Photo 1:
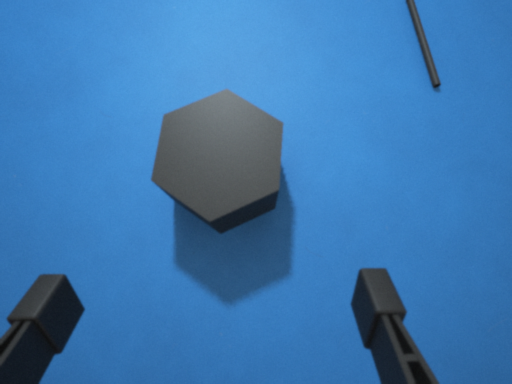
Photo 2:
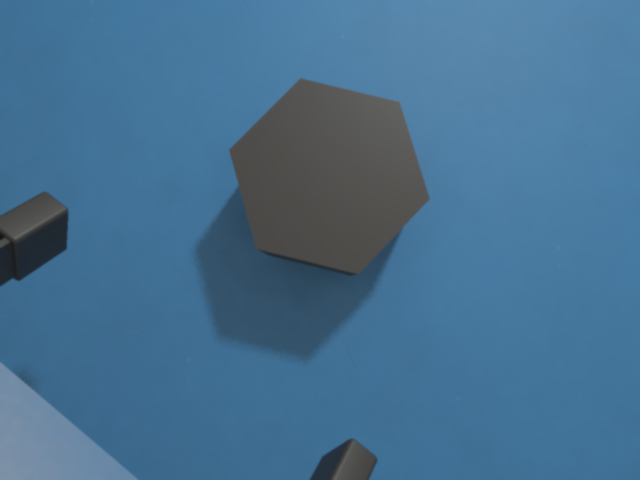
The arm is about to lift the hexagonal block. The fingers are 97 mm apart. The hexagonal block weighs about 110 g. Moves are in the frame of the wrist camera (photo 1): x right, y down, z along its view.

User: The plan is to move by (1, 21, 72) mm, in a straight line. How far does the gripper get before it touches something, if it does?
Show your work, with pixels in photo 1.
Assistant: Path of the gripper's tip: (214, 289) to (233, 285)
Height above the table: 62 mm to -13 mm
After 56 mm, a finger hits the table at (335, 296).
Answer: About 56 mm

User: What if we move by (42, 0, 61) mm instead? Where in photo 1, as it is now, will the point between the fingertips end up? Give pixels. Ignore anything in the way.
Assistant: (305, 253)

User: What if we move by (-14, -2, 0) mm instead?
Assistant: (174, 284)

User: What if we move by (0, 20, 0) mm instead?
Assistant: (214, 348)

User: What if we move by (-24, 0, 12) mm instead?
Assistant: (158, 279)

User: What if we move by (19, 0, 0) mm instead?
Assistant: (269, 289)

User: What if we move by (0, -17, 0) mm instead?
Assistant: (214, 240)

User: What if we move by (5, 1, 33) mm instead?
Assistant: (235, 269)
